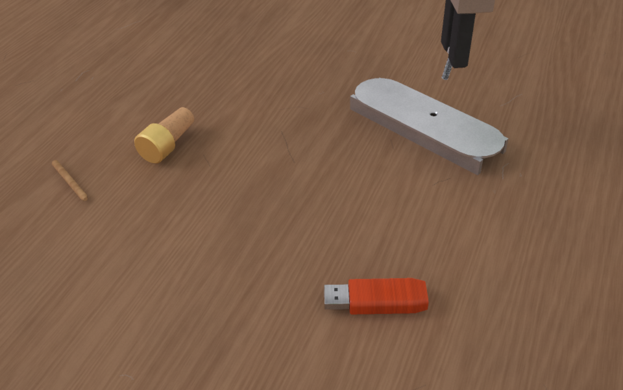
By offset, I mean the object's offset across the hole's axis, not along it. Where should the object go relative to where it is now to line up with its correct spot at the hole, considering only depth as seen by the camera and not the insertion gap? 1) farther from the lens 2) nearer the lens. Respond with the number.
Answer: 1
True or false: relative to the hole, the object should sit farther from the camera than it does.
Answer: True
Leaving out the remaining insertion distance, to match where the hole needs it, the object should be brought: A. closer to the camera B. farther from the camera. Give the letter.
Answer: B
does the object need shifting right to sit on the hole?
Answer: no
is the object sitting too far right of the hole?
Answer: yes
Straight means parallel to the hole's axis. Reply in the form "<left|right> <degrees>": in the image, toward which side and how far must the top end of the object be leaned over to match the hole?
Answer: left 9.9
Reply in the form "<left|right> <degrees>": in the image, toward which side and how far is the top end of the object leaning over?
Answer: right 9.9
